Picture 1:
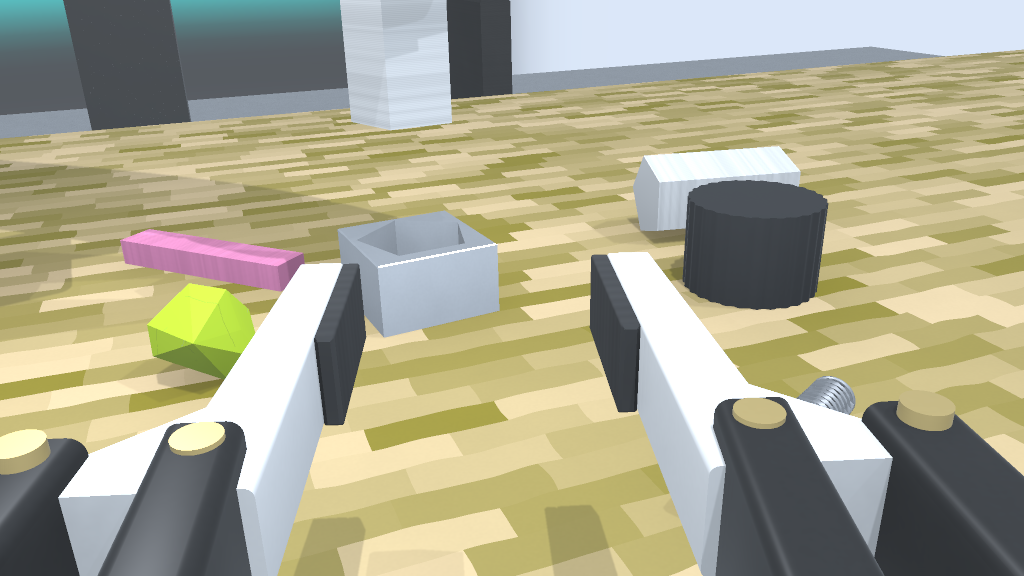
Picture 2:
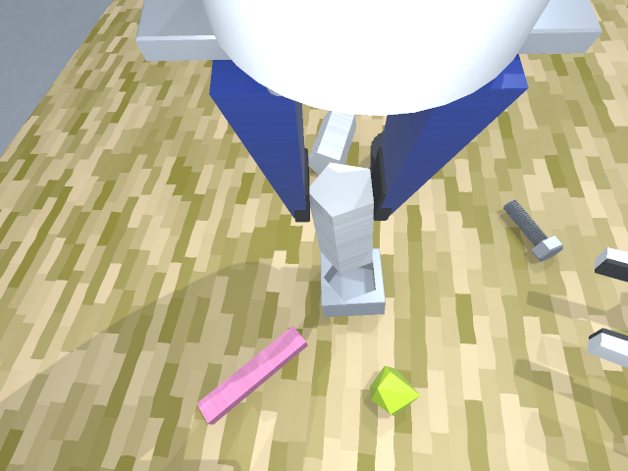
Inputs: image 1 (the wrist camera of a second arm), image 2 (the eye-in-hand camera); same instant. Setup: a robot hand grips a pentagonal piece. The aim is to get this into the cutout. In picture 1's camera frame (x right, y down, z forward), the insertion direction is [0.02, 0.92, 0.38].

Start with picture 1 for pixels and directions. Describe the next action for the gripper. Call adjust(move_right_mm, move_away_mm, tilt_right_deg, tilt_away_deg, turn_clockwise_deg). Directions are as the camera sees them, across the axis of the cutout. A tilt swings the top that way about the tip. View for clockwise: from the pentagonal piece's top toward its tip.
adjust(0.2, -0.5, 0, 0, 0)
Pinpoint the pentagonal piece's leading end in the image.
[405, 119]
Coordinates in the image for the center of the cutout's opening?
[414, 235]
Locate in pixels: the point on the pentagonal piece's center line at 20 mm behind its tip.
[400, 45]
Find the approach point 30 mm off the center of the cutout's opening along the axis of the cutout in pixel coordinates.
[407, 134]
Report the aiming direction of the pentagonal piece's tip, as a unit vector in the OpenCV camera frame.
[0.02, 0.92, 0.39]
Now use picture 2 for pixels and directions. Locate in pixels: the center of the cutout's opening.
[351, 275]
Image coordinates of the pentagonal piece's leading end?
[347, 248]
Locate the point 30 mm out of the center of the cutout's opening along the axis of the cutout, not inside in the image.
[349, 252]
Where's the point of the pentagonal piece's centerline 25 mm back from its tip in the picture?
[345, 223]
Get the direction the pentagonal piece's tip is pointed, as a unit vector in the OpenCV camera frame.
[0.11, 0.53, 0.84]
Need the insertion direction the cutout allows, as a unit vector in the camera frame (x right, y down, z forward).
[0.11, 0.53, 0.84]
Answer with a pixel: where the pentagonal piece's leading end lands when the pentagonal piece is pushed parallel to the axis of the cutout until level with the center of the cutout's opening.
[350, 275]
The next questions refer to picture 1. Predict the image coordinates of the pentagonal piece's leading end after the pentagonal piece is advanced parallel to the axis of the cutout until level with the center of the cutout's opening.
[414, 235]
